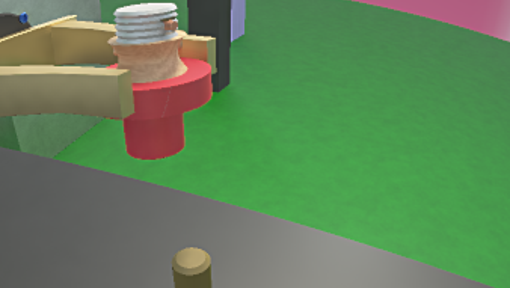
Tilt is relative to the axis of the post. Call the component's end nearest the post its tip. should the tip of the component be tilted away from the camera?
yes

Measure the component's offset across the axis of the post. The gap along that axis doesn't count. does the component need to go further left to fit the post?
no

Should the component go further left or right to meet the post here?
right

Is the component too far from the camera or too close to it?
Too far from the camera, by 13.0 mm.
